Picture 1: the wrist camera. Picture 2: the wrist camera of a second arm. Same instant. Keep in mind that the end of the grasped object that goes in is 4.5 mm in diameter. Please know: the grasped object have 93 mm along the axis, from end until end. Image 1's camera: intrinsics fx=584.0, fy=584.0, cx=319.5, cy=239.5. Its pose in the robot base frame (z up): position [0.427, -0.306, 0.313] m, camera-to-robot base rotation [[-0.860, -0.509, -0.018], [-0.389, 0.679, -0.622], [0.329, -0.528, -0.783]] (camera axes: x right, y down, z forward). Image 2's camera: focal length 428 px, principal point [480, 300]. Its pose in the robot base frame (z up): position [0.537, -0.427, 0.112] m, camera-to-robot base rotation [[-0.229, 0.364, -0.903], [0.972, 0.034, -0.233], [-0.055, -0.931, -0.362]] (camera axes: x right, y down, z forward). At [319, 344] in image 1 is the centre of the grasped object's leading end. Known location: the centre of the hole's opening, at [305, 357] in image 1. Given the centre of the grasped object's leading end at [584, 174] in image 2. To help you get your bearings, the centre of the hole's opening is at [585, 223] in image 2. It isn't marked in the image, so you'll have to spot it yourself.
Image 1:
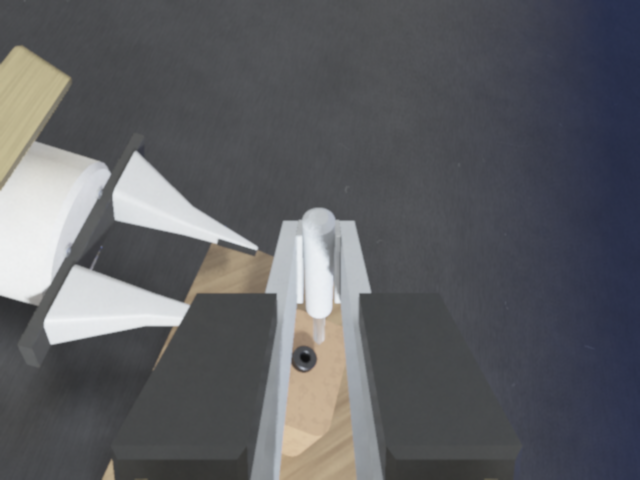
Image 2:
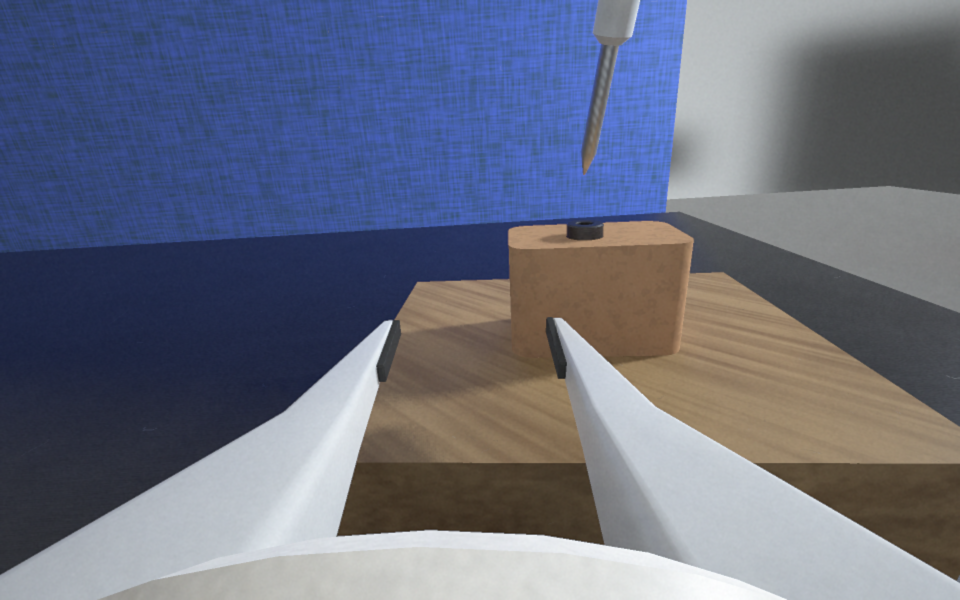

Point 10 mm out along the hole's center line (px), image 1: [312, 348]
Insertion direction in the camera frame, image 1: [-0.33, 0.53, 0.78]
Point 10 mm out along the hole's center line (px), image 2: [586, 189]
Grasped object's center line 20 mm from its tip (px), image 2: [598, 103]
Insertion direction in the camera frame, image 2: [0.05, 0.93, 0.36]
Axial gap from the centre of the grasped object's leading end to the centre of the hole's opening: 14.3 mm
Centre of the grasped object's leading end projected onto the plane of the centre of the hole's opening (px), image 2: [582, 222]
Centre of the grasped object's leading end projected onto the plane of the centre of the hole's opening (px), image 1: [308, 357]
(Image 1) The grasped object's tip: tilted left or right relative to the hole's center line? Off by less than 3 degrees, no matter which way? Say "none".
Right
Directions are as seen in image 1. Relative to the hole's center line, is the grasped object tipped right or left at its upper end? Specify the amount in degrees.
19 degrees left
